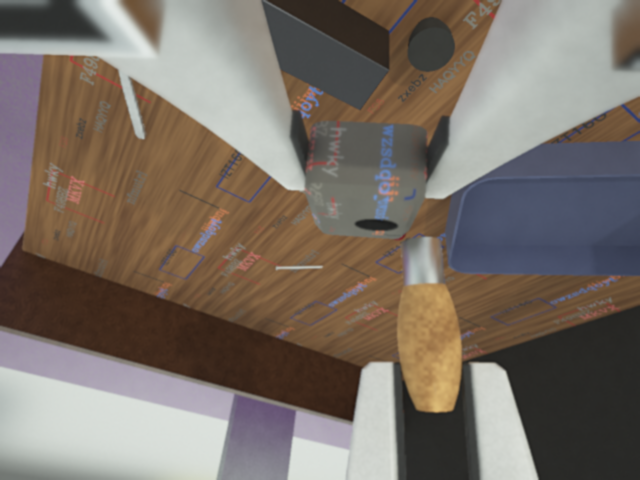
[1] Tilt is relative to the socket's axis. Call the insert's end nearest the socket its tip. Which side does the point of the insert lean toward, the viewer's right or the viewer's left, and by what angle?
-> The viewer's left, 7°

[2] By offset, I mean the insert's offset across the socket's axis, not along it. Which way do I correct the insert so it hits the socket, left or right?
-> left

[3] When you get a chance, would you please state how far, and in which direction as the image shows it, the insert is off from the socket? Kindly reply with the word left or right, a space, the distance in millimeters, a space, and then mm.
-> right 10.5 mm

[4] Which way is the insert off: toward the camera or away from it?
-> Toward the camera, 1.7 mm.

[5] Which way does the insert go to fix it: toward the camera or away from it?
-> Away from the camera, 1.7 mm.
